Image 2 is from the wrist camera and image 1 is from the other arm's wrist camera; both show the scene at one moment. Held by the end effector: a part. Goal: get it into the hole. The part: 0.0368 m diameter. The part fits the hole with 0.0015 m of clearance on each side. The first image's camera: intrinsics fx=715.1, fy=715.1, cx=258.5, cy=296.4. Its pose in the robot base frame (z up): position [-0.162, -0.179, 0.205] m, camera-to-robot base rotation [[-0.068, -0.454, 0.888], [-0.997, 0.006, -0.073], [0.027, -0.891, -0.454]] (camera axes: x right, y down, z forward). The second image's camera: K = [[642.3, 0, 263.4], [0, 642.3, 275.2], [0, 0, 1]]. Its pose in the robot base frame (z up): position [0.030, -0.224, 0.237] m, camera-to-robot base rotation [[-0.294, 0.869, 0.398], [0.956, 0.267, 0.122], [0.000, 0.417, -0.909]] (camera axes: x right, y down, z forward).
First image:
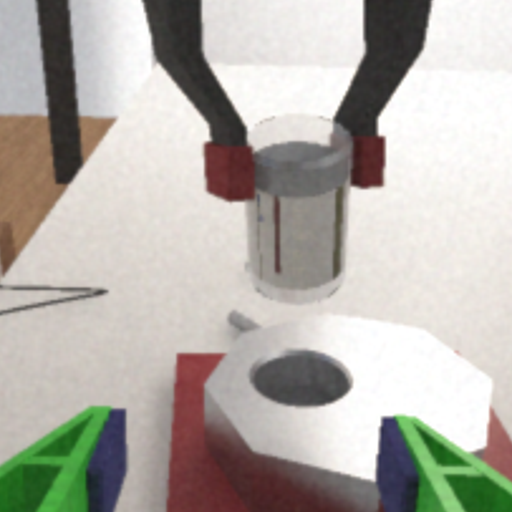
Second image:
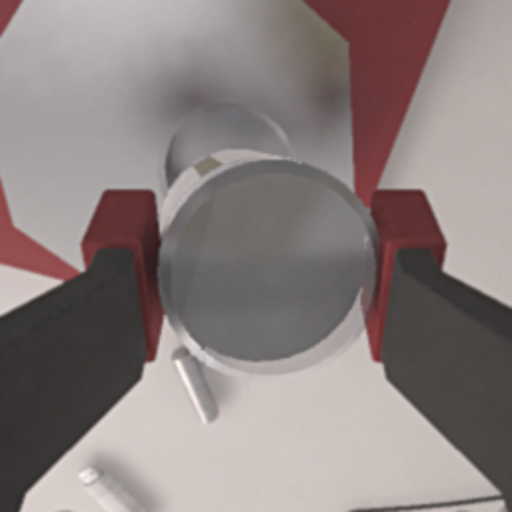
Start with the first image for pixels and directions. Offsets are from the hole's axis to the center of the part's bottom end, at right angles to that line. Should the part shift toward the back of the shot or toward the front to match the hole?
Toward the back
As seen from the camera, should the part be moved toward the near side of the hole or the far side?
far
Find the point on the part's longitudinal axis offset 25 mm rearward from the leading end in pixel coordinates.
(296, 223)
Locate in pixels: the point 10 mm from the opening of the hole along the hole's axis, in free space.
(302, 355)
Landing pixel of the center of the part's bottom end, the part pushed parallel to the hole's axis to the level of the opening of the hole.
(291, 378)
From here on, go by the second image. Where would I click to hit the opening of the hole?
(227, 173)
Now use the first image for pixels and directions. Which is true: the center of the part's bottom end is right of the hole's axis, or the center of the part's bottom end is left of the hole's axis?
Left
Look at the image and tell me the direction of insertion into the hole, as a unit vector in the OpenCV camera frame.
[-0.03, 0.89, 0.45]
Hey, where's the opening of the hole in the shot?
(301, 376)
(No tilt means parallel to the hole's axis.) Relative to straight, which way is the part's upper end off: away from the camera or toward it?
Its upper end is off toward the camera.
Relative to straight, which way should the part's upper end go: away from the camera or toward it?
Its upper end should go away from the camera.
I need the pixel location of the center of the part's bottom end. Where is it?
(296, 276)
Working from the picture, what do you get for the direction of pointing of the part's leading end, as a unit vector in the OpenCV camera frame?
[0.03, 0.75, 0.66]
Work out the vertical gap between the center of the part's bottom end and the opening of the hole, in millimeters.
46.7
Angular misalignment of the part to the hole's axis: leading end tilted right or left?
Right
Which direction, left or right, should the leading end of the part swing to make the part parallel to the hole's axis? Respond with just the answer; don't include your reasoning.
Left
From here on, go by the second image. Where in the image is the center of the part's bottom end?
(236, 224)
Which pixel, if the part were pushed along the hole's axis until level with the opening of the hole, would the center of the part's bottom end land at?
(242, 173)
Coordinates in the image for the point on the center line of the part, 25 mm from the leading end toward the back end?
(248, 241)
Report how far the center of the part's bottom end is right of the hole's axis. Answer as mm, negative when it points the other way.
4.6
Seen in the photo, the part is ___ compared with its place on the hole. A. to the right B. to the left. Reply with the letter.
A
